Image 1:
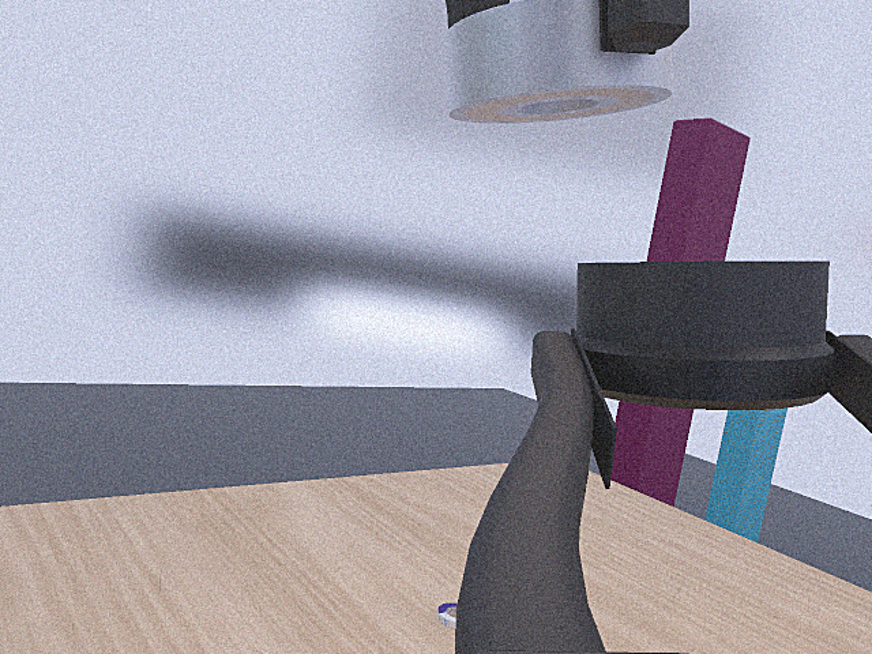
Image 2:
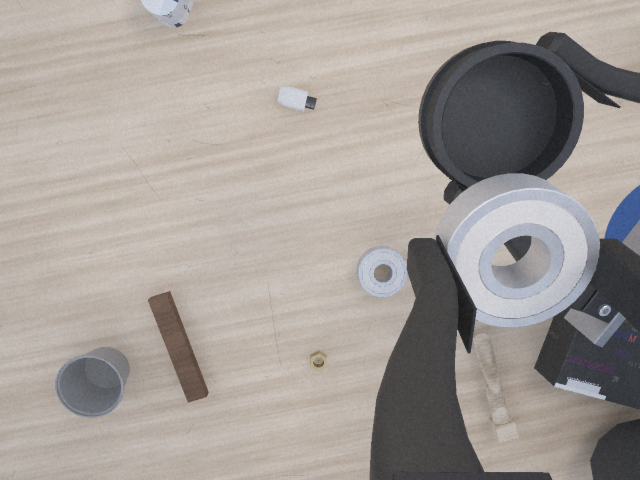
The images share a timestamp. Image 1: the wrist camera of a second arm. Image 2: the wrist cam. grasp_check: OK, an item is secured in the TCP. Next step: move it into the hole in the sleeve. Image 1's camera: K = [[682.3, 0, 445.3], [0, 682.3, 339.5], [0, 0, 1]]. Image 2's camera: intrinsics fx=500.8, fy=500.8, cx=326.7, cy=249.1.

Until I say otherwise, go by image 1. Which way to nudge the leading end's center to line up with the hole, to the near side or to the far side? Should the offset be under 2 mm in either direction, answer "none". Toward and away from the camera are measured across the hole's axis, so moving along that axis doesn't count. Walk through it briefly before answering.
Image 1: leading end at (557, 106), hole at (696, 262)
Image 2: leading end at (504, 242), hole at (507, 122)
Let g be the gap along the axis, d the offset away from image 1's camera, and s the offset to the right in image 1
s ≈ -24.8 mm
In image 1 it looks 26.9 mm out along the axis: 1.0 g - 0.01 d = 26.9
In image 2 it looks 10.2 mm out along the axis: 0.3 g - 0.84 d + 0.45 s = 10.2
Solving: g = 26.7 mm, d = -15.9 mm
=> Far side
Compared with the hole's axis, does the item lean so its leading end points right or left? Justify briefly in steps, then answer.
Leading end at (557, 106)
10 mm back along its center line: (555, 45)
If it were straight, that would be at (558, 46)
The difference has a component of 2.4 px left
At about 5.93 px/mm, that's 2.4 / 5.93 = 0.4 mm
Its back end leans asin(0.4 / 10) = 2° that way, so its leading end points right
=> Right
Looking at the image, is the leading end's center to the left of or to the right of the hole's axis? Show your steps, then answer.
Leading end at (557, 106), hole at (696, 262)
Gap along the axis ≈ 26.8 mm
Pushed straight in, it lands at (555, 262)
Its miss has a component of 140.1 px left
Scale that way ≈ 5.65 px/mm
Offset = 140.1 / 5.65 = 24.8 mm
=> Left
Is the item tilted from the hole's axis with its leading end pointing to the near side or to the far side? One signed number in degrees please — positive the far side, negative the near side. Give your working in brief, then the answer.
Leading end at (557, 106)
10 mm back along its center line: (555, 45)
If it were straight, that would be at (558, 46)
The difference has a component of 1.7 px to the near side
At about 1.92 px/mm, that's 1.7 / 1.92 = 0.9 mm
Its back end leans asin(0.9 / 10) = 5° that way, so its leading end points to the far side
=> 5
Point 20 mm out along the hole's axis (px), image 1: (699, 154)
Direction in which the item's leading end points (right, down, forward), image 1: [0.07, 0.98, 0.18]
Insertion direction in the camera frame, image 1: [0.01, 0.99, 0.10]
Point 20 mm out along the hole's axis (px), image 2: (530, 128)
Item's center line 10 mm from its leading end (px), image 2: (517, 257)
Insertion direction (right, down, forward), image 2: [0.04, -0.32, 0.94]
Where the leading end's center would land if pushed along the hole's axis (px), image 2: (479, 215)
